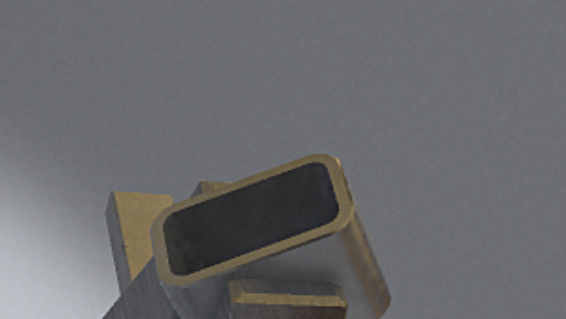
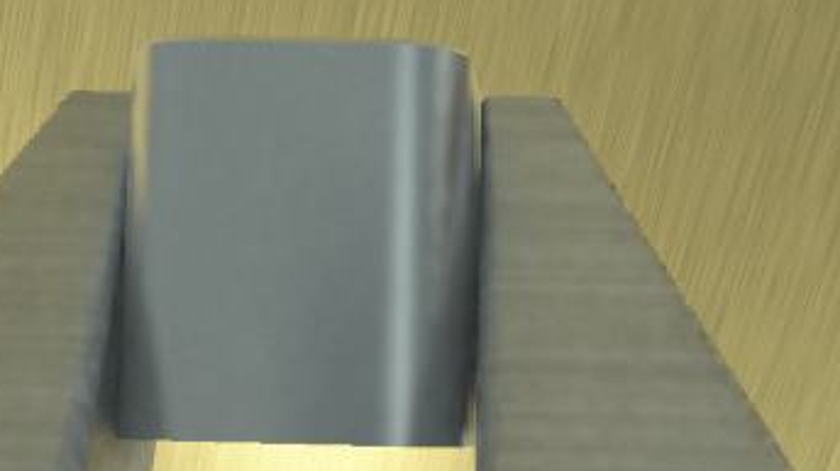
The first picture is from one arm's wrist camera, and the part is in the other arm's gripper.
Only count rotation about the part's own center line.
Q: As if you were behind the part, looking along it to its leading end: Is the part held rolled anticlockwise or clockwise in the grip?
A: anticlockwise
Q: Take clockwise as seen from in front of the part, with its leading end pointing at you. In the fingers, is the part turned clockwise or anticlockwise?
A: clockwise
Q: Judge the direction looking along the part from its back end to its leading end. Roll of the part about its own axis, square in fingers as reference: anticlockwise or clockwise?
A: anticlockwise
